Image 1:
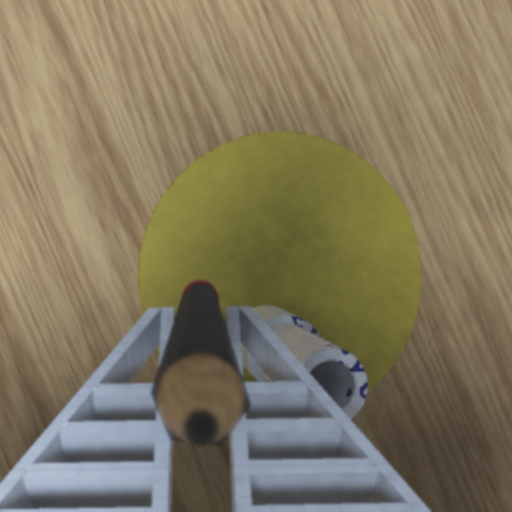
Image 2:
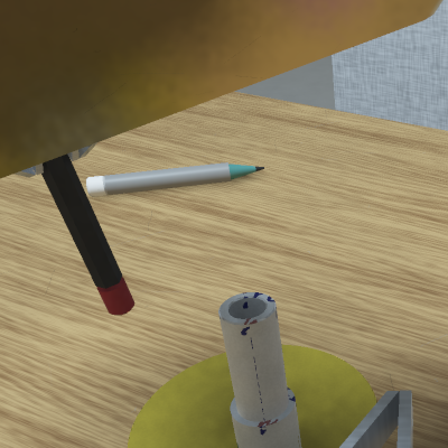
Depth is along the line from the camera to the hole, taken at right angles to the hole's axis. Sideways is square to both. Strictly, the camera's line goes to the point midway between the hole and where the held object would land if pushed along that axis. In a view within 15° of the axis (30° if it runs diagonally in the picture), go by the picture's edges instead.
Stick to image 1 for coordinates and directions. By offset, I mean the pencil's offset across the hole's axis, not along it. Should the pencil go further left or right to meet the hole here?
right

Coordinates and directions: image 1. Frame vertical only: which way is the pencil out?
Toward the top

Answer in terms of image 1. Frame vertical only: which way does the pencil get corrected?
Toward the bottom

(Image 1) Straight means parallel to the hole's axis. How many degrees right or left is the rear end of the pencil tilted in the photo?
7° left.

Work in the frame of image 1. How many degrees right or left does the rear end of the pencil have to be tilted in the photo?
7° right.

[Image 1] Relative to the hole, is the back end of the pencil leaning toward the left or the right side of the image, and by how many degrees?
Toward the left side, 7 degrees
